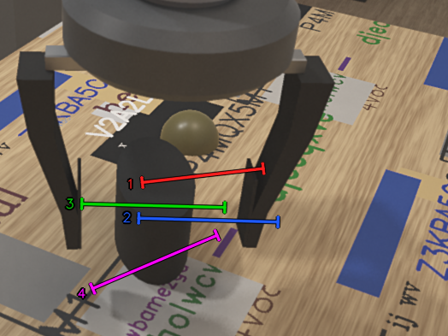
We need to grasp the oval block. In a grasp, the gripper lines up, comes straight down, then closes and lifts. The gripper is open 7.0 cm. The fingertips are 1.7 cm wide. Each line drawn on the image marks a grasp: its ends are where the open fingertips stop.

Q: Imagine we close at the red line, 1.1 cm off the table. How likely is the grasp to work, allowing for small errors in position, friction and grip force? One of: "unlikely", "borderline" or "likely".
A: unlikely
